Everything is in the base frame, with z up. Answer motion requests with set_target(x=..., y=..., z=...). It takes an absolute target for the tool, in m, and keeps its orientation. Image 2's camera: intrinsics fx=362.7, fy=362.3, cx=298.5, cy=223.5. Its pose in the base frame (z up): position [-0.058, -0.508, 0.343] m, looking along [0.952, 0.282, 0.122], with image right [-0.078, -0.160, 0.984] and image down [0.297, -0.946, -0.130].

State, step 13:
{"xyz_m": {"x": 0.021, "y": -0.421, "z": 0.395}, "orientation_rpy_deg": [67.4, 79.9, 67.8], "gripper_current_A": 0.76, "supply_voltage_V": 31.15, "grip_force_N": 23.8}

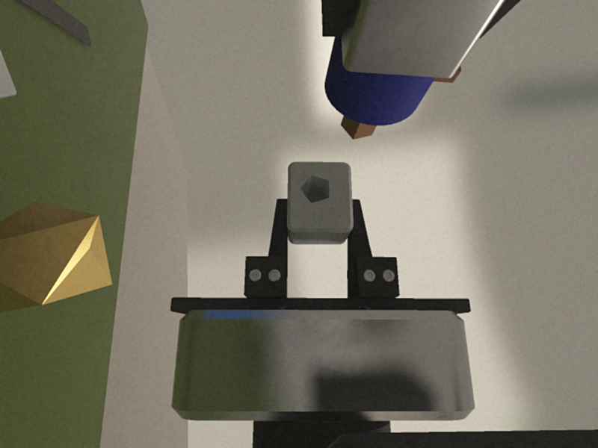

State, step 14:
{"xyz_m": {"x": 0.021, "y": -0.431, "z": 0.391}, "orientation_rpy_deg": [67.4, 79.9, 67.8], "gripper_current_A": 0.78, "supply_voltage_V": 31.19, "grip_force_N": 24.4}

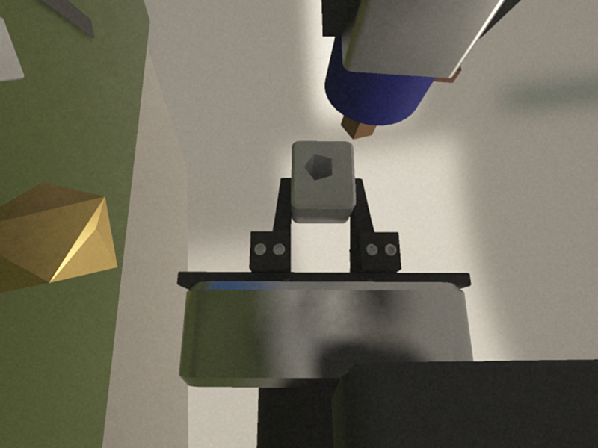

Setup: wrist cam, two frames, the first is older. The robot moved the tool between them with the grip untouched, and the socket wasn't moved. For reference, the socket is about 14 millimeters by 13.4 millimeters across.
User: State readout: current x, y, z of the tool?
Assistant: {"x": 0.021, "y": -0.431, "z": 0.391}
